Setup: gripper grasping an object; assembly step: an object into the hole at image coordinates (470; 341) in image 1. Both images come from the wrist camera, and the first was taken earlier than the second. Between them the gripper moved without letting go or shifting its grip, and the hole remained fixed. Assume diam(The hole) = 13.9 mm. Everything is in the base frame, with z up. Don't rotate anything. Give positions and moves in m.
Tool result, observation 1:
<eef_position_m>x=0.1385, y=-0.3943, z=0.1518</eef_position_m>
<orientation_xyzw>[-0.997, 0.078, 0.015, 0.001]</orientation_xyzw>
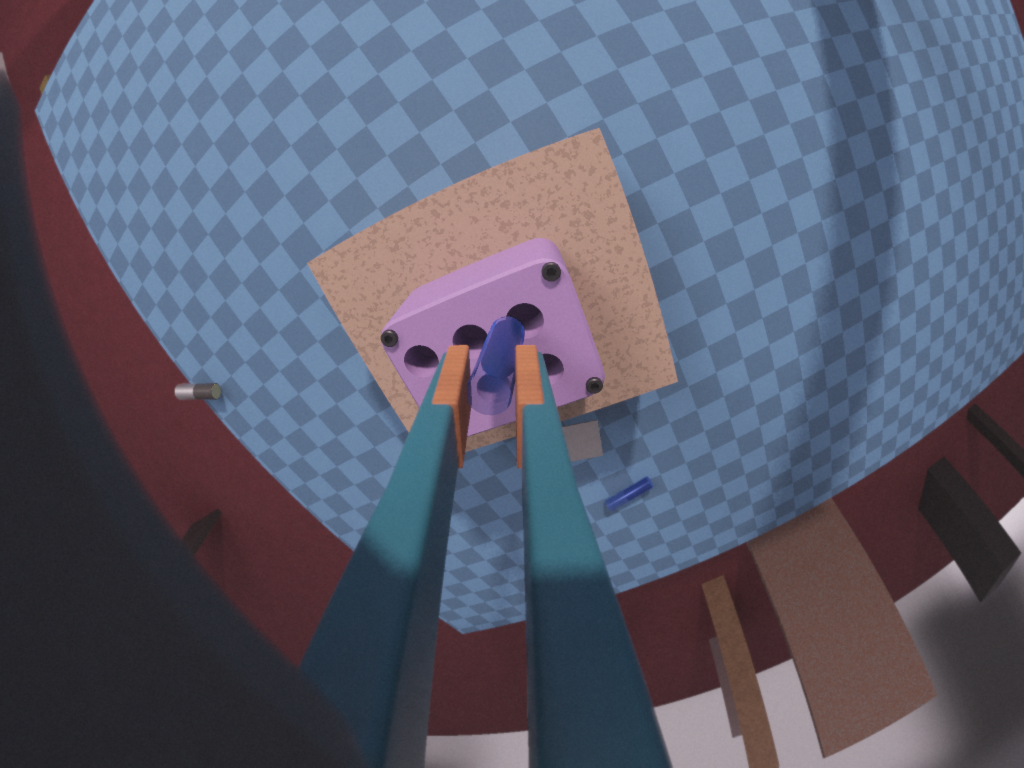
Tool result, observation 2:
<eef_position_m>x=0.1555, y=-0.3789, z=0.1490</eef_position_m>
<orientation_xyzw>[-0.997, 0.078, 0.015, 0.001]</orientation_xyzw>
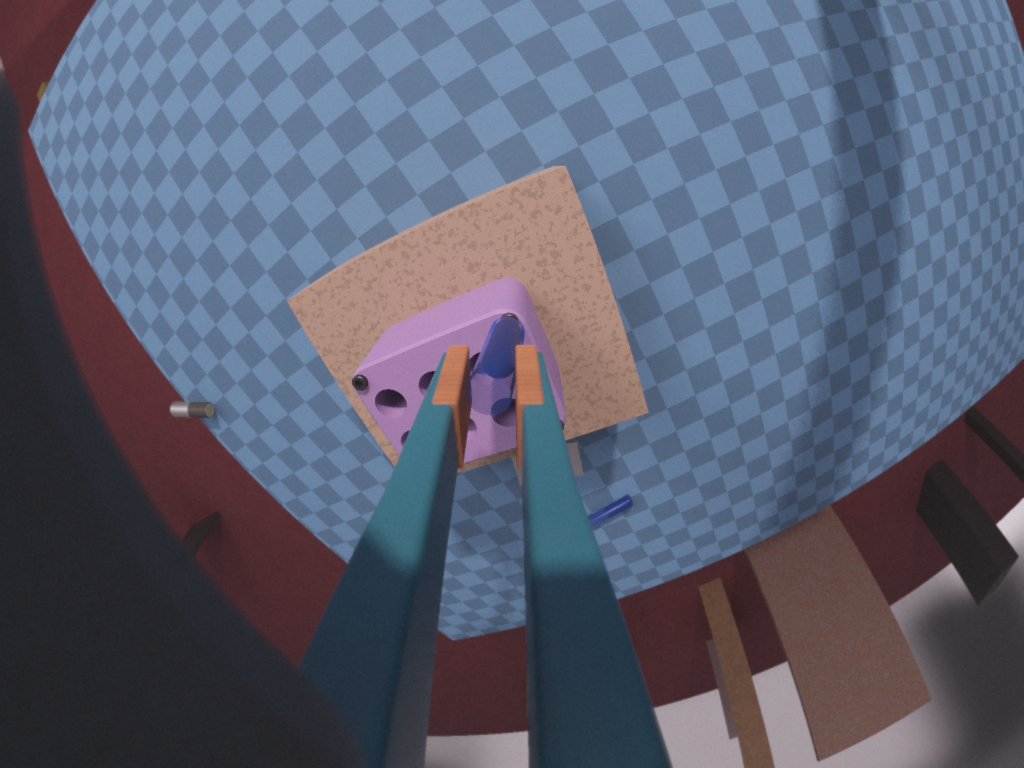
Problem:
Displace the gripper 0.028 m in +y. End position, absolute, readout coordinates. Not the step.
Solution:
x=0.1555, y=-0.3509, z=0.1490
